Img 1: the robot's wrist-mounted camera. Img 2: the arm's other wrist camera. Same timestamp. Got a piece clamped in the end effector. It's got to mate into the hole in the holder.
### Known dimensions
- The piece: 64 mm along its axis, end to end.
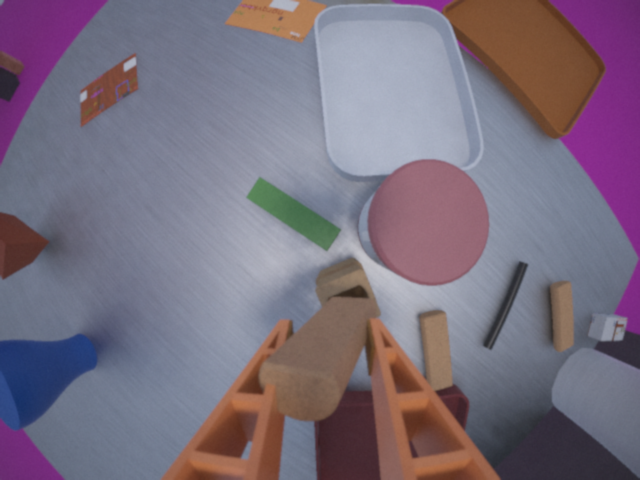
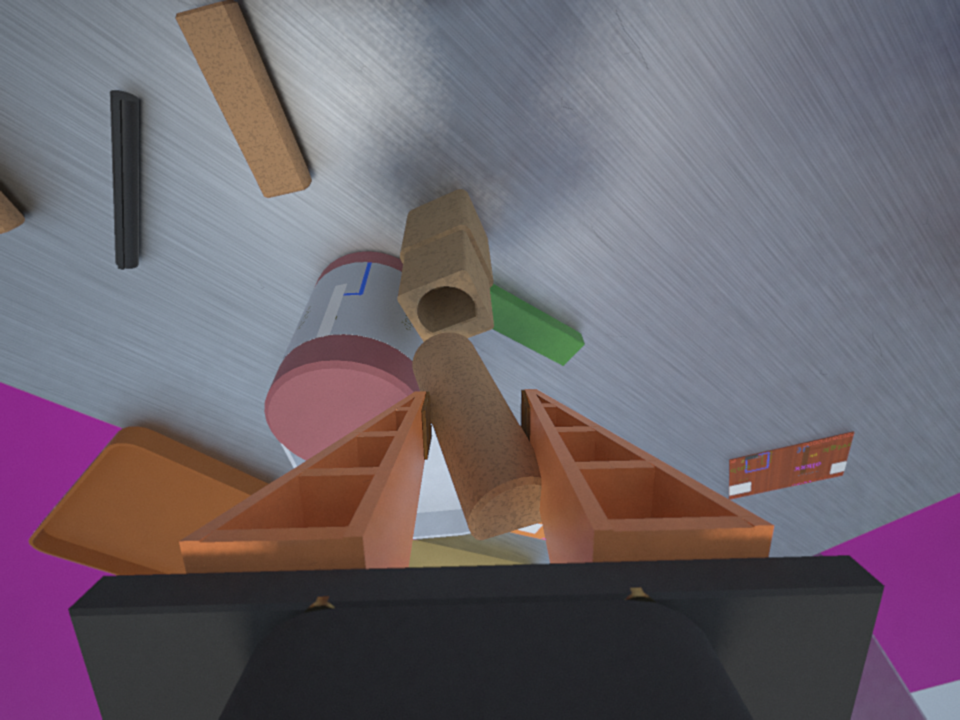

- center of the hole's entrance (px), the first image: (348, 302)
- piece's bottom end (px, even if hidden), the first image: (352, 310)
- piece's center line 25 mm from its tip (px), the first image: (337, 332)
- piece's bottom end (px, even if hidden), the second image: (443, 359)
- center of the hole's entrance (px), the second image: (446, 313)
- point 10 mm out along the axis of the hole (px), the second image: (446, 329)
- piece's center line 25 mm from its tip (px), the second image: (465, 406)
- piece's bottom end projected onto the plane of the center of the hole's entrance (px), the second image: (444, 316)
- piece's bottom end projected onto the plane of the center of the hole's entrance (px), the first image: (350, 299)
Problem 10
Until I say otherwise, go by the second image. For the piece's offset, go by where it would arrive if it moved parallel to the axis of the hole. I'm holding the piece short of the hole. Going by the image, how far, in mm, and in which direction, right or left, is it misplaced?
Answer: 0.7 mm, left
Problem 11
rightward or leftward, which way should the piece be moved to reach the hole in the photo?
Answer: rightward
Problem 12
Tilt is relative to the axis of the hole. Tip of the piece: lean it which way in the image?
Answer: Right
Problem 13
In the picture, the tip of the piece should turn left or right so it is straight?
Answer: right
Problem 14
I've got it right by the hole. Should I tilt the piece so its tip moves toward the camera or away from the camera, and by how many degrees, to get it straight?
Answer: Tip toward the camera, 6°
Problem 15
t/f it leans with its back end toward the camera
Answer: true
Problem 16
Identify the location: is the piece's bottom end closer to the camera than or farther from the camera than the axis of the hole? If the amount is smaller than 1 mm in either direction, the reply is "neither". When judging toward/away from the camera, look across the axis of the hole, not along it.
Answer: farther
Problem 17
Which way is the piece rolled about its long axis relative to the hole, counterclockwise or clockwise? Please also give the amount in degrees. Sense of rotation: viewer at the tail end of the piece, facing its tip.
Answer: 22° clockwise
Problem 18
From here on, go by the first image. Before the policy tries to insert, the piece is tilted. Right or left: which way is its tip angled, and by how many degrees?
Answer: Right, 15 degrees
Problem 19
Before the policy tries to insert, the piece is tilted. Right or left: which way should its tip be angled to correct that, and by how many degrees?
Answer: Left, 15 degrees
